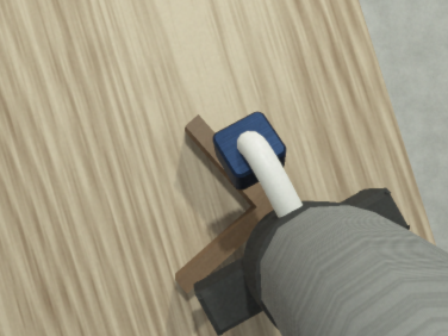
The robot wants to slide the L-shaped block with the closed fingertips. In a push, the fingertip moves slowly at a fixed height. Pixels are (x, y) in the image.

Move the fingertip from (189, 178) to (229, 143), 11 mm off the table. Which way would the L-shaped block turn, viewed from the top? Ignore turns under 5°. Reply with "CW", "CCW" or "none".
CW
